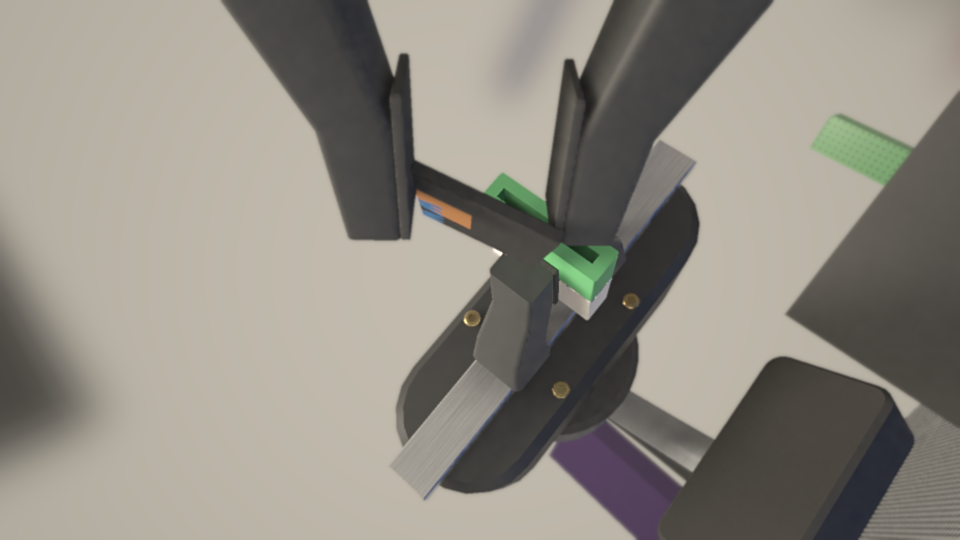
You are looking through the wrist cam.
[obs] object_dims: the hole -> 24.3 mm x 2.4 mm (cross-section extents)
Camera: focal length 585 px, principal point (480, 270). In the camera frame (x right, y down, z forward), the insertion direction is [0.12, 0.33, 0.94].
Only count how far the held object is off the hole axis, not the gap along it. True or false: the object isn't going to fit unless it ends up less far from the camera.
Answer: False
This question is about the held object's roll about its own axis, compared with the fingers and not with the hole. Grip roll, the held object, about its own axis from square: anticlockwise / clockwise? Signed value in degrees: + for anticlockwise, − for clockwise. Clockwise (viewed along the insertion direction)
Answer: -25
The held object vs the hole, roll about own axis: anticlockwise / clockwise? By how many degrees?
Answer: 14° anticlockwise
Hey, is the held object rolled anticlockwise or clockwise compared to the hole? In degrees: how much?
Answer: 14° anticlockwise
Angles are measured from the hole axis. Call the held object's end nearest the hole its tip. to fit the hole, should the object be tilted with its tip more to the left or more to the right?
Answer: right
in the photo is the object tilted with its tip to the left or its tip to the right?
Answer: left
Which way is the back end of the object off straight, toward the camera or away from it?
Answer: Toward the camera, by 15°.
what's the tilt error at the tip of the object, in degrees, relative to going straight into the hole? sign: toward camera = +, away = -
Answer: -15°
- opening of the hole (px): (546, 224)
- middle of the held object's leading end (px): (480, 236)
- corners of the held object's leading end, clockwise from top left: (427, 205), (537, 258), (532, 267), (423, 214)
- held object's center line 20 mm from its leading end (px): (484, 217)
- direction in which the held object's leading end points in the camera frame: [-0.03, 0.10, 0.99]
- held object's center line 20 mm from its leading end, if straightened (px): (465, 190)
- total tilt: 16°
